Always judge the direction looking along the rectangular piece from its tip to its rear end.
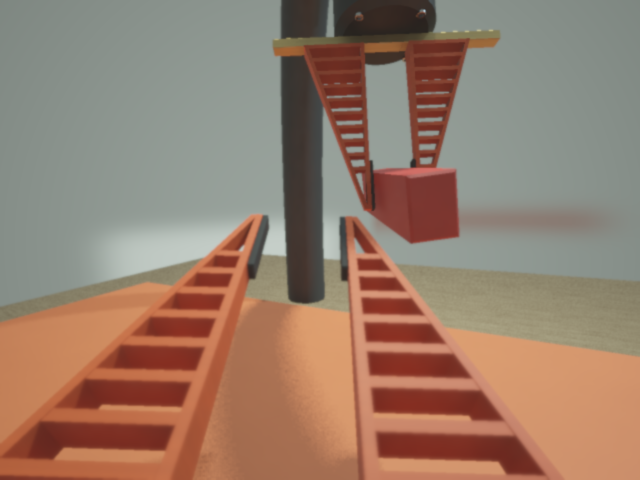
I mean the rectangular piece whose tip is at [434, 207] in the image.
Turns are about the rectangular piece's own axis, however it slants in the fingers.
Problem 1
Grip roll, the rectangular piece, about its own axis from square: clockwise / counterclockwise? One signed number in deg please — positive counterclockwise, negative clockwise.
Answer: 6
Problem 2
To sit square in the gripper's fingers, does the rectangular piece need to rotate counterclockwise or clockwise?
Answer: Clockwise
